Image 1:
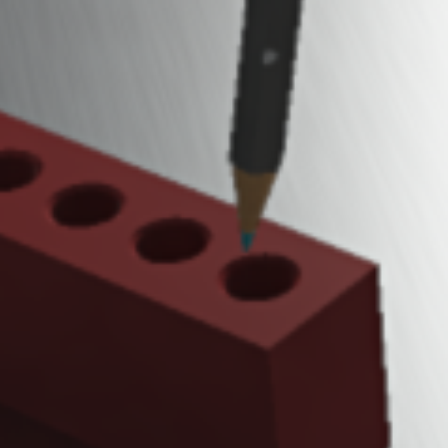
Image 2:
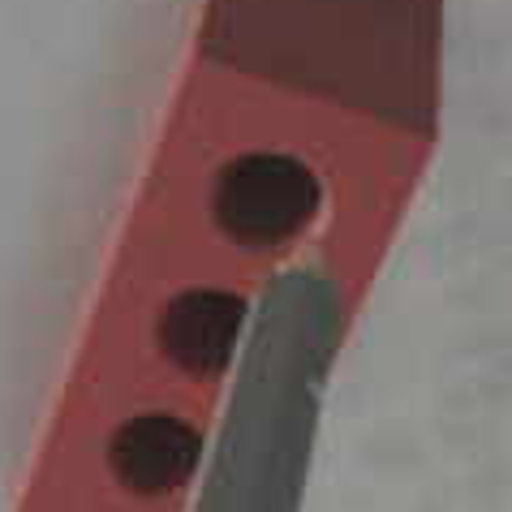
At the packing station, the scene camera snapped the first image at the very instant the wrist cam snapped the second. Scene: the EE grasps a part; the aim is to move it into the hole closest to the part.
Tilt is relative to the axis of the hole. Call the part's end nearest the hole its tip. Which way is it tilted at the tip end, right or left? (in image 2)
right
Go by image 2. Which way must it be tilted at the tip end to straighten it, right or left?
left
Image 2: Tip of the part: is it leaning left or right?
Right.
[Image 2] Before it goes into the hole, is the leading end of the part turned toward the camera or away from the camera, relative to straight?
away
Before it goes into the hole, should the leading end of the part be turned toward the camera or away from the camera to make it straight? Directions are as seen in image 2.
toward
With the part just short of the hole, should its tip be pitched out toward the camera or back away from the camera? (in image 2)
Out toward the camera
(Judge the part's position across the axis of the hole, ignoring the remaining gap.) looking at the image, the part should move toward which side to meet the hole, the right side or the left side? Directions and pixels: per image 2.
the left side
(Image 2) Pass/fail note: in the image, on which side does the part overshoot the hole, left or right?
Right
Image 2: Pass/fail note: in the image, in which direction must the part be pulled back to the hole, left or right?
Left
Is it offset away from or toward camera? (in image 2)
Toward
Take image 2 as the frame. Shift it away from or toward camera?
Away
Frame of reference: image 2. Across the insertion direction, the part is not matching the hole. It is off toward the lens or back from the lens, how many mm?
Toward the lens, 1.2 mm.
